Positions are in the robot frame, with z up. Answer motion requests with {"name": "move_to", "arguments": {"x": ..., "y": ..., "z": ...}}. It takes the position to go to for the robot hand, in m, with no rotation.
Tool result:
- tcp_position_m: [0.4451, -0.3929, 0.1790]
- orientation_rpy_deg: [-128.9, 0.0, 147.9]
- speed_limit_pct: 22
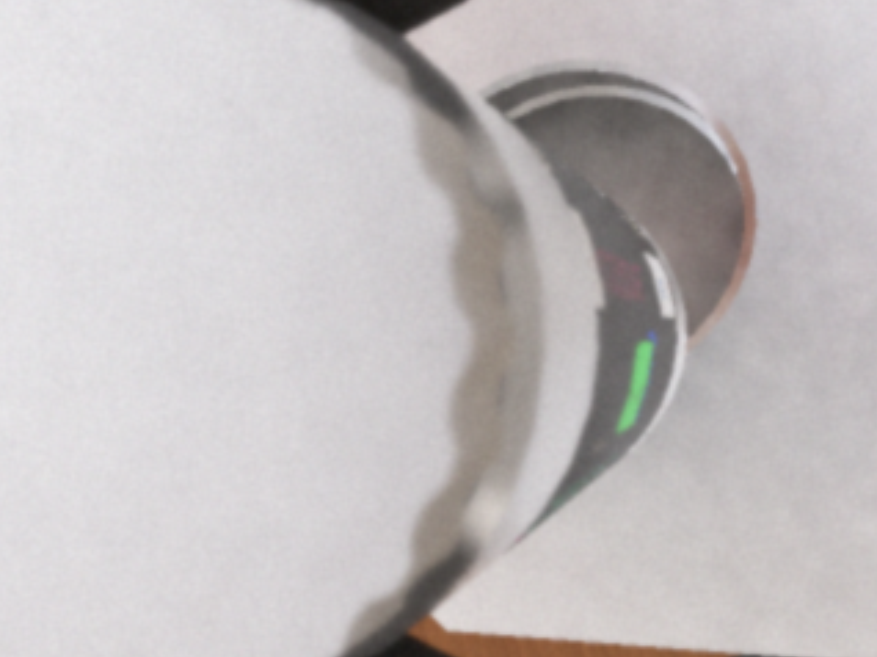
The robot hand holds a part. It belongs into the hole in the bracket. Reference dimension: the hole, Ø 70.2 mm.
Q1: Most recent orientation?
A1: [-128.9, 0.0, 147.9]
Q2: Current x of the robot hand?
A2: 0.4451
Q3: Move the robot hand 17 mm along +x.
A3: {"name": "move_to", "arguments": {"x": 0.4621, "y": -0.3929, "z": 0.1790}}
